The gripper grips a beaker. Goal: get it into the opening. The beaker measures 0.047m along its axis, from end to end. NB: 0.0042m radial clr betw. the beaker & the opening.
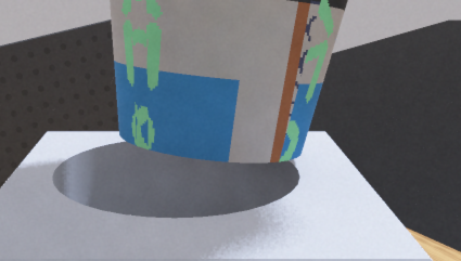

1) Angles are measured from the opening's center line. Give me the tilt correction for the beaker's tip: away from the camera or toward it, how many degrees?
Away from the camera, 5°
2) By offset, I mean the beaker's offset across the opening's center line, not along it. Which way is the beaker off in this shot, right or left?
It's off to the right.
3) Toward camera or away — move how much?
5.3 mm toward the camera.
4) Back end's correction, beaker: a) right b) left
b
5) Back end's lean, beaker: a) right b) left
a
